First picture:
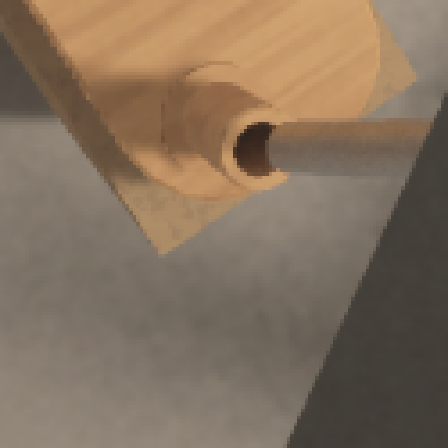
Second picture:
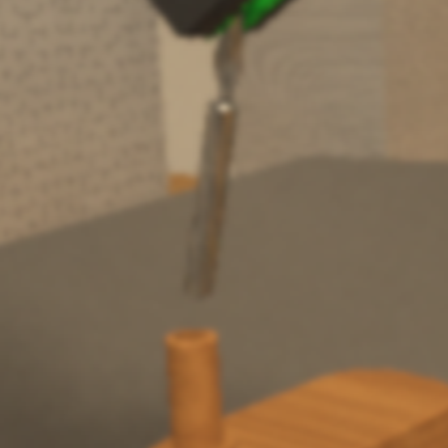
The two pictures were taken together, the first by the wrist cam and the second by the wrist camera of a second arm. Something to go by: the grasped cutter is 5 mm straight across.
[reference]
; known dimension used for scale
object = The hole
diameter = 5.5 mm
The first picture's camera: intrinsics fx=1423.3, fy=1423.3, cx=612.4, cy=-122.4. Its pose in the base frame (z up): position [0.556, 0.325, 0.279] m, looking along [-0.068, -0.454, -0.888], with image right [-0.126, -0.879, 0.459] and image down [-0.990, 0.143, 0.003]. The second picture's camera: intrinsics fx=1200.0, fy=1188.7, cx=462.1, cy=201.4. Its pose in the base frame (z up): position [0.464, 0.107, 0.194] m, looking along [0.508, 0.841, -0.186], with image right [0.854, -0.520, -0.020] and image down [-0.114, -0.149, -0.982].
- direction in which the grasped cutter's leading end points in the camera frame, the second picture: [-0.19, 0.94, 0.30]
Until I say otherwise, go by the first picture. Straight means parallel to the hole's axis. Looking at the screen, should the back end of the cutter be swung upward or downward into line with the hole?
downward
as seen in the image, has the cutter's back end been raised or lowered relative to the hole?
it's been raised.
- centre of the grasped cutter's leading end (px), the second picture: (198,292)
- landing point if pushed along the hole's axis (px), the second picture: (200,335)
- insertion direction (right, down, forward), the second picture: [0.02, 0.98, 0.19]
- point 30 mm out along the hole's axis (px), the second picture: (179,159)
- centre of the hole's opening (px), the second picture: (191,335)
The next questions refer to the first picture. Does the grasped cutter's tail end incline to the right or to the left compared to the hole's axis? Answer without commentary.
right
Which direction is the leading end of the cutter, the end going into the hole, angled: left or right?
left
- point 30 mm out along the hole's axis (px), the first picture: (348,212)
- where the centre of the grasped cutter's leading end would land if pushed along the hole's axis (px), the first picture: (269,134)
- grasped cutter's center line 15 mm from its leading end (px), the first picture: (363,148)
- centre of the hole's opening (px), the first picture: (260,149)
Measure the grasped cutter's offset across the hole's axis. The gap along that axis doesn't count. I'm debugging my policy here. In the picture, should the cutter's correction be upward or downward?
Downward
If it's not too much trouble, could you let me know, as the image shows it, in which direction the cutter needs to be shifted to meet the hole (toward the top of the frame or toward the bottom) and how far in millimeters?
Toward the bottom of the frame, 1.4 mm
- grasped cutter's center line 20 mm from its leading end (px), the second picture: (213,179)
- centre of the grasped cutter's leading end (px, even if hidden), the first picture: (288,147)
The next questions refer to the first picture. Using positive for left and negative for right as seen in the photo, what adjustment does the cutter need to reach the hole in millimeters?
+0.9 mm
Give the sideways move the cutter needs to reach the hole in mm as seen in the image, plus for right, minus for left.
-0.9 mm
